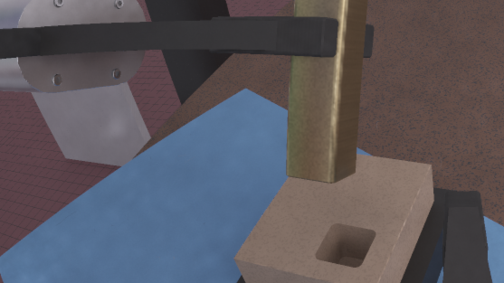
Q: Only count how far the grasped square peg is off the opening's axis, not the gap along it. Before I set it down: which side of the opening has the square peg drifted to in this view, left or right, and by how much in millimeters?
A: Left, 2.1 millimeters
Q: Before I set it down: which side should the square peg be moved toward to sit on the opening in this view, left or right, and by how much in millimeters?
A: Right, 2.1 millimeters
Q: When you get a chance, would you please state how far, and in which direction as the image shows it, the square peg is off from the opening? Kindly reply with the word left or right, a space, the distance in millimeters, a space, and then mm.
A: left 2.1 mm
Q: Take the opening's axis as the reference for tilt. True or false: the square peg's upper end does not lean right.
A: false
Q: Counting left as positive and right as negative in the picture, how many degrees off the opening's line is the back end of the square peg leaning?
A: -16°
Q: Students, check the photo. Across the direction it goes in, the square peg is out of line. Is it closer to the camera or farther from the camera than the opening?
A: Farther
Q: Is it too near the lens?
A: No
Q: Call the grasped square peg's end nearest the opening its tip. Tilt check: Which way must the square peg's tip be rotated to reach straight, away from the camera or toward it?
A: The tip must be rotated 25° away from the camera.
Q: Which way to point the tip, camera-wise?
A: Away from the camera.
